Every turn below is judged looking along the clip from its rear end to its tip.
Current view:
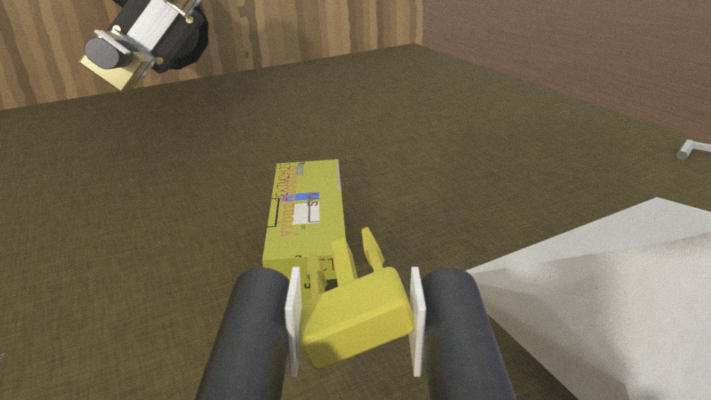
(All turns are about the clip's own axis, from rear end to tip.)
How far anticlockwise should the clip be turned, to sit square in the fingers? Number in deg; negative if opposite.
-22
